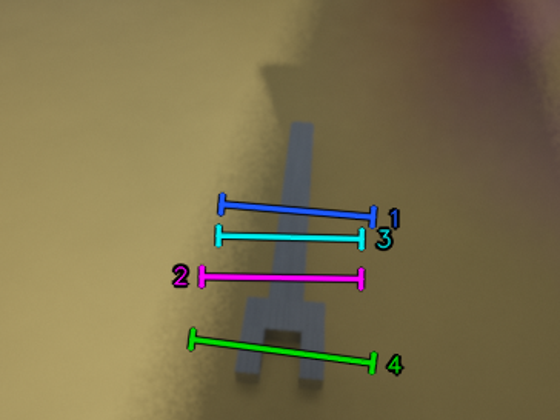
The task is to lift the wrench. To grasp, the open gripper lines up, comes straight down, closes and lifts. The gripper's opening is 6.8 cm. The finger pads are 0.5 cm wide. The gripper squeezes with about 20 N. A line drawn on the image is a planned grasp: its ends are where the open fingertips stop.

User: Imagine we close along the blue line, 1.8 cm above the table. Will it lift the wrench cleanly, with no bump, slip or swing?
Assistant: No
